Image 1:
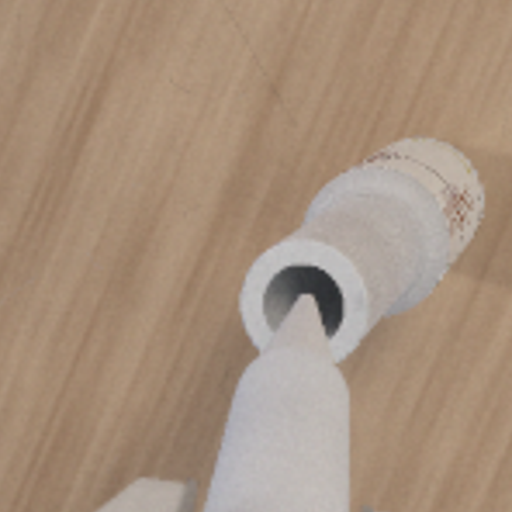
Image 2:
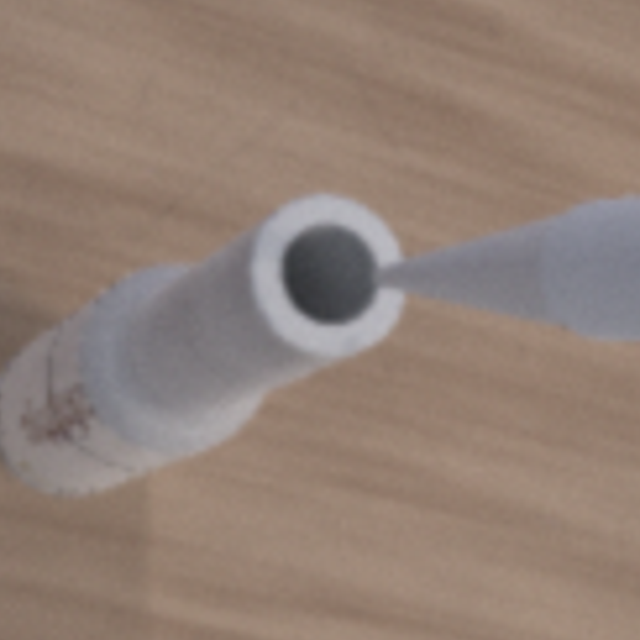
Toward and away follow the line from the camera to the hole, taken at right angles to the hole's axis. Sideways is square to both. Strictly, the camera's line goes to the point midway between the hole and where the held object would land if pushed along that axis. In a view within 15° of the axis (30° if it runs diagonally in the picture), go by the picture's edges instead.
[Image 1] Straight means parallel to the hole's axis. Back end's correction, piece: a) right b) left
b
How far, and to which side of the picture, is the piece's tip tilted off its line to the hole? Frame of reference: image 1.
9.9° to the left
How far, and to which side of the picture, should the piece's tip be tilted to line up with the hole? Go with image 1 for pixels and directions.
9.9° to the right
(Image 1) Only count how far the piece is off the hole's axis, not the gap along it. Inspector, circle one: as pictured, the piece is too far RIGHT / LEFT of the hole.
Right
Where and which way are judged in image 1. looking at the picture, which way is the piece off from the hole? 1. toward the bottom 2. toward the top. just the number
2
